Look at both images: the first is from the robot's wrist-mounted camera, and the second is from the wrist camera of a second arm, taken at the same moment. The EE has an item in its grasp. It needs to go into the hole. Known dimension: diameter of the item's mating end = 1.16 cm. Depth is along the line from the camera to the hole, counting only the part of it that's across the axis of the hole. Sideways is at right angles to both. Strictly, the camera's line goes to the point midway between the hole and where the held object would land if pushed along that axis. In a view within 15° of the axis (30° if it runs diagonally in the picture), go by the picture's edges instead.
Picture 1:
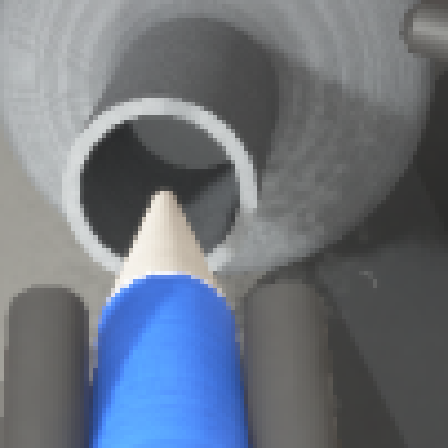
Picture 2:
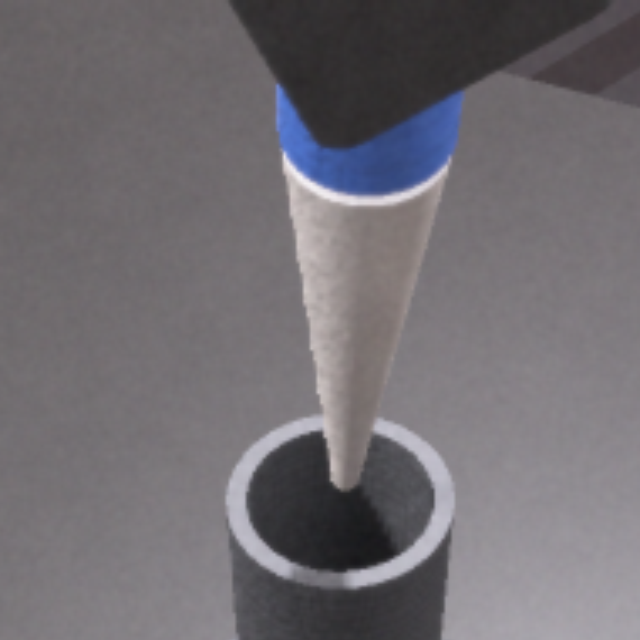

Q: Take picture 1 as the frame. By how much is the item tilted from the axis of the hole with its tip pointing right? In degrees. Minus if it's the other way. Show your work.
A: Tip at (164, 201)
50 mm back along its center line: (168, 385)
If it were straight, that would be at (95, 385)
The difference has a component of 67.9 px right
At about 12.51 px/mm, that's 67.9 / 12.51 = 5.4 mm
Its tail end leans asin(5.4 / 50) = 6° that way, so its tip points left
Answer: -6
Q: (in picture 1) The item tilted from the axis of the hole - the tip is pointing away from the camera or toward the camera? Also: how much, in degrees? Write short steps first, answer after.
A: Tip at (164, 201)
50 mm back along its center line: (168, 385)
If it were straight, that would be at (95, 385)
The difference has a component of 24.4 px toward the camera
At about 11.47 px/mm, that's 24.4 / 11.47 = 2.1 mm
Its tail end leans asin(2.1 / 50) = 2° that way, so its tip points away from the camera
Answer: Away, 2°
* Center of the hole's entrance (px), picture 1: (159, 193)
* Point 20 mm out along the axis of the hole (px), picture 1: (135, 254)
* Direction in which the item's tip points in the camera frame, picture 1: [-0.03, -0.34, 0.94]
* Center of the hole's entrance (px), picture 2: (339, 497)
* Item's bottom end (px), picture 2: (345, 479)
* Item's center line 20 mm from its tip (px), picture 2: (355, 326)
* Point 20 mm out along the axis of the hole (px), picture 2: (341, 330)
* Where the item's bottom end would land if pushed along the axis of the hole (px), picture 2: (345, 505)
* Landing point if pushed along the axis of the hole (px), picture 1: (168, 191)
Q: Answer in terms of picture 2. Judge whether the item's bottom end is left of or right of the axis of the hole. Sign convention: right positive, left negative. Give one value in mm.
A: 0.5
